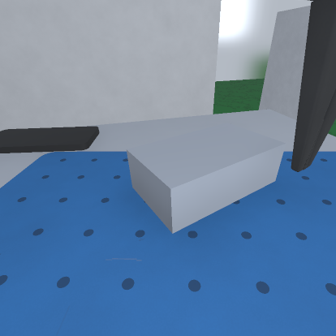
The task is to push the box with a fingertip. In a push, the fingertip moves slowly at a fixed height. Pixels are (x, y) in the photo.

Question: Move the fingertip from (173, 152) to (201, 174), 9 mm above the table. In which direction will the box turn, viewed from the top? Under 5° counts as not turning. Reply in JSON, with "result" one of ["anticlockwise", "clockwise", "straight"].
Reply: {"result": "straight"}
